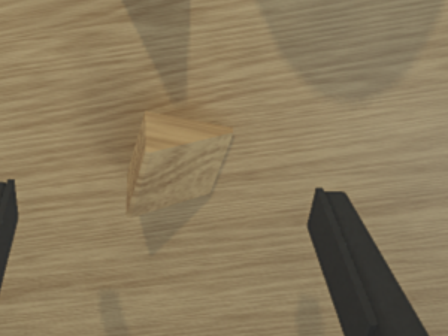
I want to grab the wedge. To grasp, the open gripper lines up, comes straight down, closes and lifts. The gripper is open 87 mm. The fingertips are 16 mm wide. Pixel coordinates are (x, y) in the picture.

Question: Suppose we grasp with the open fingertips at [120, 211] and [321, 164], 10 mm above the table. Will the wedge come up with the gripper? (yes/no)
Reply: no
